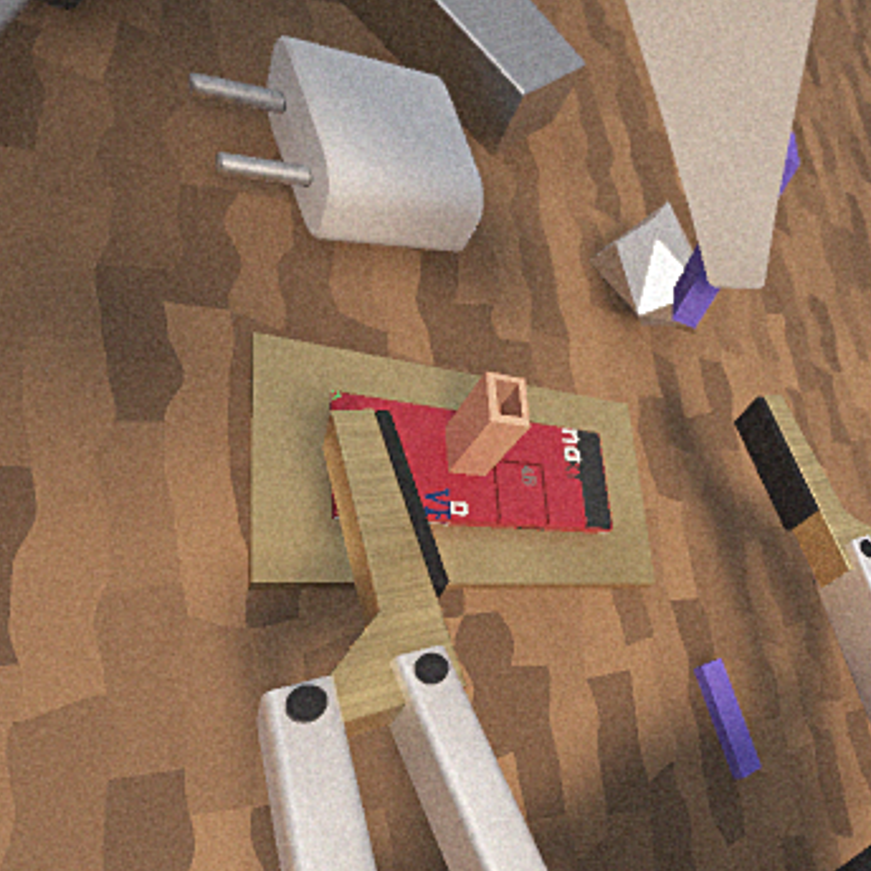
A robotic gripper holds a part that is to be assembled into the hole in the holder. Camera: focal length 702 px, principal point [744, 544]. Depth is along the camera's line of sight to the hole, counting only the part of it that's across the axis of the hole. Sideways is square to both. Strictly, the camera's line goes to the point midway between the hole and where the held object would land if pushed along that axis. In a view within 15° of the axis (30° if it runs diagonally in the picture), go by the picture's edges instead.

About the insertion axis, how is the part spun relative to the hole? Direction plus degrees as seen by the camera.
CW 13°

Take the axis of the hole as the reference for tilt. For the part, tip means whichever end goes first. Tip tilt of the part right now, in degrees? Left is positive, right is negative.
-11°

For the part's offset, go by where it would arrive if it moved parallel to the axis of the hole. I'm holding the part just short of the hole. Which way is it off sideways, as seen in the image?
Right.
